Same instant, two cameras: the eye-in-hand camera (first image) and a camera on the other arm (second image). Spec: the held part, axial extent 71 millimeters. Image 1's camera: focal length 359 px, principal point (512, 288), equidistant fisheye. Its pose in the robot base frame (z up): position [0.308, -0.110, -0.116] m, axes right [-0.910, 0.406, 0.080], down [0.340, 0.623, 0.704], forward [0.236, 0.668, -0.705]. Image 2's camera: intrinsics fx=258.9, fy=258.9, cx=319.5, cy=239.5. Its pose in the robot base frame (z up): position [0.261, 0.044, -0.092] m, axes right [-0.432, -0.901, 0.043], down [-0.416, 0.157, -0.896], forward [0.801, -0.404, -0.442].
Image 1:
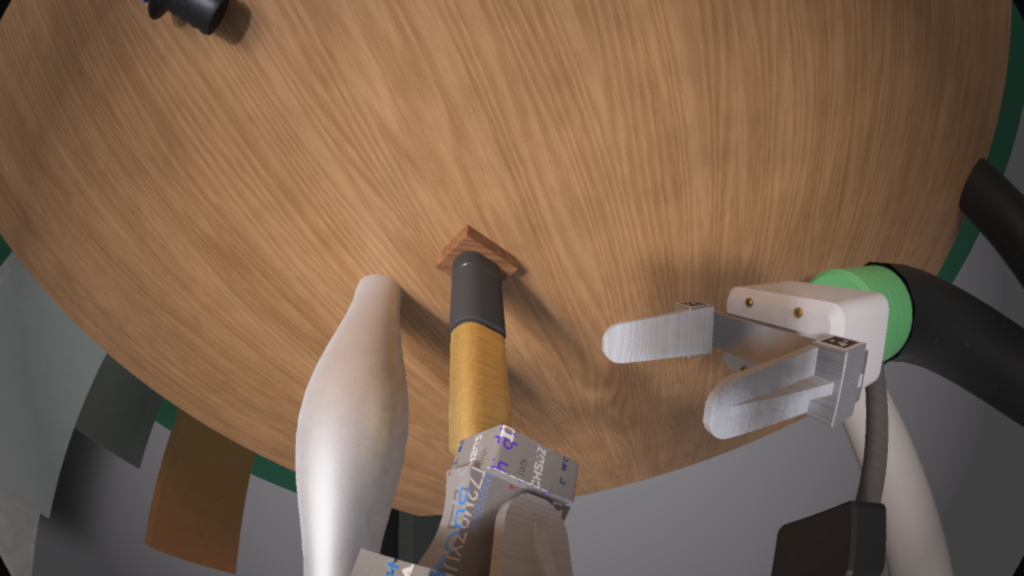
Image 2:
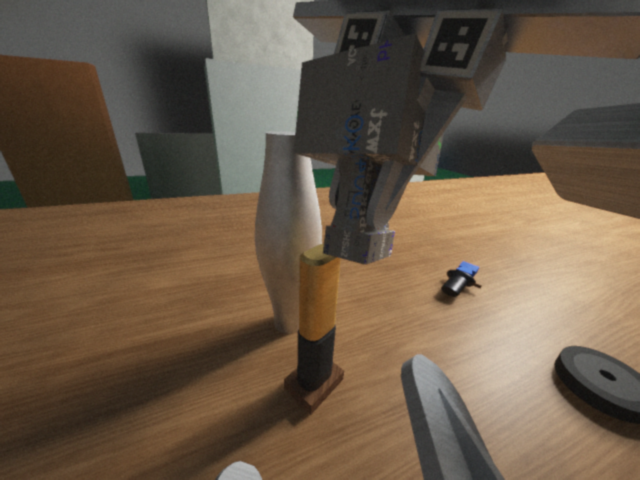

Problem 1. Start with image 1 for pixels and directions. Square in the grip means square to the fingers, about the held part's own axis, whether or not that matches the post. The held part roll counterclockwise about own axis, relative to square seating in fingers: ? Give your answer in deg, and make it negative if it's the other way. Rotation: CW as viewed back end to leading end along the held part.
1
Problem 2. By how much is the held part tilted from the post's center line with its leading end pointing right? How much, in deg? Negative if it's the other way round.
16
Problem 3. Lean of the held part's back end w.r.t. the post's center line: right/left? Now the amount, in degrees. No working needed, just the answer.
16° left
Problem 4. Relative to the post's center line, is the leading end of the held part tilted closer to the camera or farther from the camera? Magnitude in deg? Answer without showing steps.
5° farther
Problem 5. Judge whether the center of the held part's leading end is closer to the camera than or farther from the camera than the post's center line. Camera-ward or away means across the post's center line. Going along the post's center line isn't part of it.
closer
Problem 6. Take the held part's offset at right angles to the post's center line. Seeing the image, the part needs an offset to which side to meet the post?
The left
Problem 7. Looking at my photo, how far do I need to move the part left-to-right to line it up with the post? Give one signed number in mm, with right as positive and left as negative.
-11.1 mm
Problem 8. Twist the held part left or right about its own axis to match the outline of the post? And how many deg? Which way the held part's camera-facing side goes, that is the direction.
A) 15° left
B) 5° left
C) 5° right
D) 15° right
C
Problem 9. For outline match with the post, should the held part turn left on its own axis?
no
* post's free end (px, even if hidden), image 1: (482, 457)
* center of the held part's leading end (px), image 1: (519, 453)
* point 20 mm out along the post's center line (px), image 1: (485, 516)
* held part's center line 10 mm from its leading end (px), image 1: (512, 485)
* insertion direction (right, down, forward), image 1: [-0.08, -0.70, 0.71]
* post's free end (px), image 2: (320, 251)
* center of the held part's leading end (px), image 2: (358, 254)
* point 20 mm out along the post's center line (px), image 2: (322, 212)
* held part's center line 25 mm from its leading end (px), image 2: (366, 198)
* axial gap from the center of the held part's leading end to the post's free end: 4.8 mm
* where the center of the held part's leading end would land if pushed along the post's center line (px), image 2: (357, 263)
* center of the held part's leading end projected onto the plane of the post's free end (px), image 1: (517, 437)
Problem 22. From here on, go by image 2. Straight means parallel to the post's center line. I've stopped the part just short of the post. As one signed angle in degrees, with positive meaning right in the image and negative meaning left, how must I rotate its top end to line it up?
-2°
